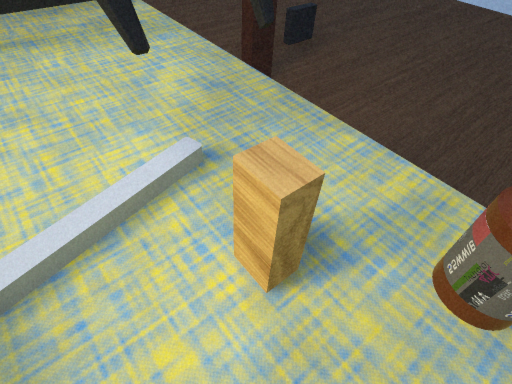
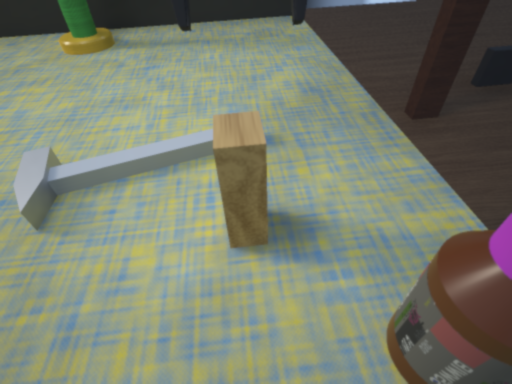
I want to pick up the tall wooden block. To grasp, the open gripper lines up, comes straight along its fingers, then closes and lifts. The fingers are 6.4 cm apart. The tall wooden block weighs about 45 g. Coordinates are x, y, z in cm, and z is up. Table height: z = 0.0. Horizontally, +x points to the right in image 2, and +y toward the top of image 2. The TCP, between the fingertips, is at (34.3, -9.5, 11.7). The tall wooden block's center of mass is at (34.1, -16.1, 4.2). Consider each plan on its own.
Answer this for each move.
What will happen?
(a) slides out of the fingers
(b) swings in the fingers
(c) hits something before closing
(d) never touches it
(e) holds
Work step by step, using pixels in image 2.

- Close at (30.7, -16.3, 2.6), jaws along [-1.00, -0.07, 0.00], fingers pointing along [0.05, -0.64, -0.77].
Open fingertips: (147, 211) and (242, 203)
Their height above the table: 2.6 cm
Way in: a finger hits the tall wooden block at (240, 161).
Answer: c

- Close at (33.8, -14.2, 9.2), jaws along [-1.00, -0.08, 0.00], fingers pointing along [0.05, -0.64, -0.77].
Open fingertips: (176, 102) and (290, 94)
Their height above the table: 9.2 cm
Way in: clear.
Between the pads: nothing. They close 0.7 cm short of it.
Answer: d

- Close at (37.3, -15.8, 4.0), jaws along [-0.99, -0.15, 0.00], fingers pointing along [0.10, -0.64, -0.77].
Open fingertips: (244, 190) and (341, 177)
Their height above the table: 4.0 cm
Way in: a finger hits the tall wooden block at (236, 138).
Answer: c
